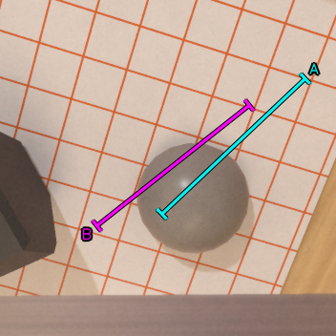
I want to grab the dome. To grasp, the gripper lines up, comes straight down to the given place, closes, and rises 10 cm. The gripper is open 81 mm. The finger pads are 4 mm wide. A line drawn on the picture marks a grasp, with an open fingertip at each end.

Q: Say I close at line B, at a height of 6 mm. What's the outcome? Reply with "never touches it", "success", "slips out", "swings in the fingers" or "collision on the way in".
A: slips out
